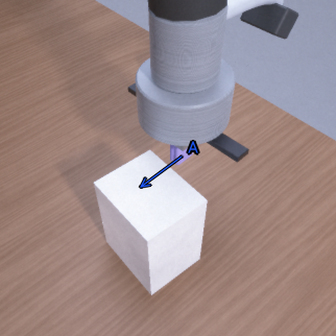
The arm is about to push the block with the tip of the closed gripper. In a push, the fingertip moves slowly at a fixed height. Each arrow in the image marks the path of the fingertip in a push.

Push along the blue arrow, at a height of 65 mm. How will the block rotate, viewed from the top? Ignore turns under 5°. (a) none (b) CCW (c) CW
b
